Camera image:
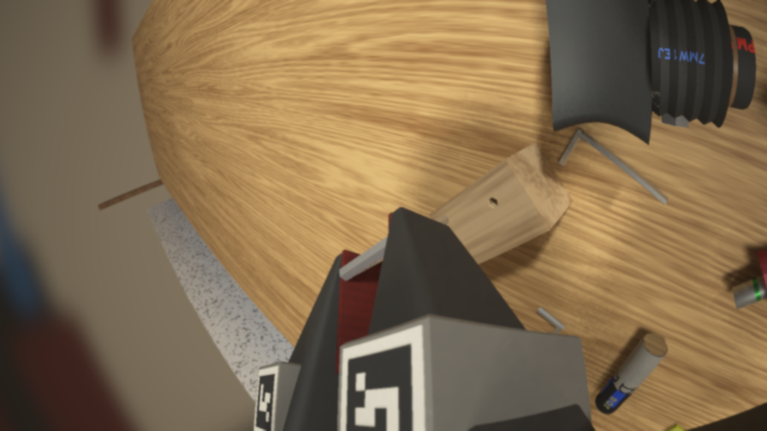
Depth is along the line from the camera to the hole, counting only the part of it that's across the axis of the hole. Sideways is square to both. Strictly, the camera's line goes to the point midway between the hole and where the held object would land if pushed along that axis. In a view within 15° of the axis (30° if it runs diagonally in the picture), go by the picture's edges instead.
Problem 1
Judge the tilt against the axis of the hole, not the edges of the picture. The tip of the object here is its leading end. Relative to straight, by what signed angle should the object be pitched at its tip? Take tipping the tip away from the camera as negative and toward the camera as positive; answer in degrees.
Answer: +12.0°
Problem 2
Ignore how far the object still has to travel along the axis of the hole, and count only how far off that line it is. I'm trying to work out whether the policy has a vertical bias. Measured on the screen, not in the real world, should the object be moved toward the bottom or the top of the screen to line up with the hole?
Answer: Bottom
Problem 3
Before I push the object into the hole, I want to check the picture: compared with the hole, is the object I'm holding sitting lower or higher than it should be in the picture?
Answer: higher
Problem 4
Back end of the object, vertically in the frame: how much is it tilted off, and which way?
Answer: 1.8°, up
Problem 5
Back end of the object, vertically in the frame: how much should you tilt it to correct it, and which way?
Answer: 1.8°, down
